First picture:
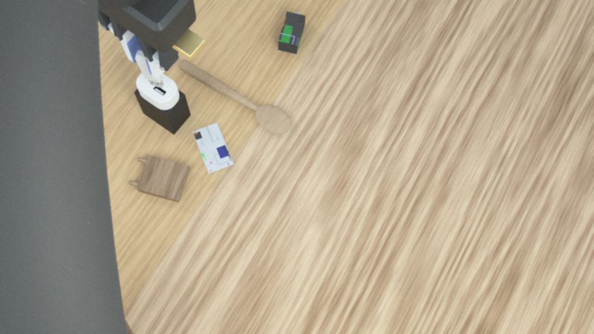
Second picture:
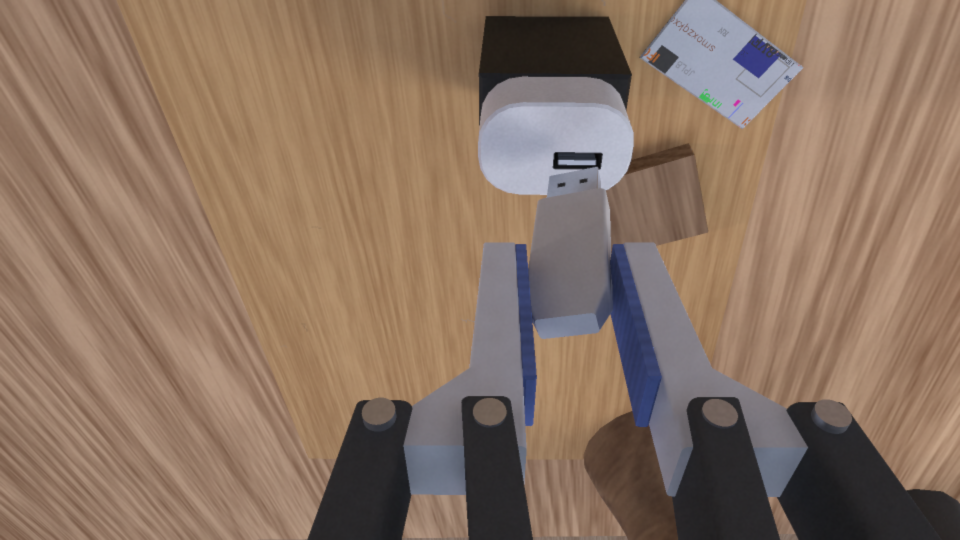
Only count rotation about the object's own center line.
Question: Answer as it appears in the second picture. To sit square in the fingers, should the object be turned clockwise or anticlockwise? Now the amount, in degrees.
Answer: 17° clockwise
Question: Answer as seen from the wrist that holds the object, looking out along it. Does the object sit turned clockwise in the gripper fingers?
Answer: No
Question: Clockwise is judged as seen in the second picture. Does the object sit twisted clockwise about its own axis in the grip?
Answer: No
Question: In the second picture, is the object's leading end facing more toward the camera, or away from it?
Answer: Away
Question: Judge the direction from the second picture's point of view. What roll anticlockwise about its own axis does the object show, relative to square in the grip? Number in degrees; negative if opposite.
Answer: +17
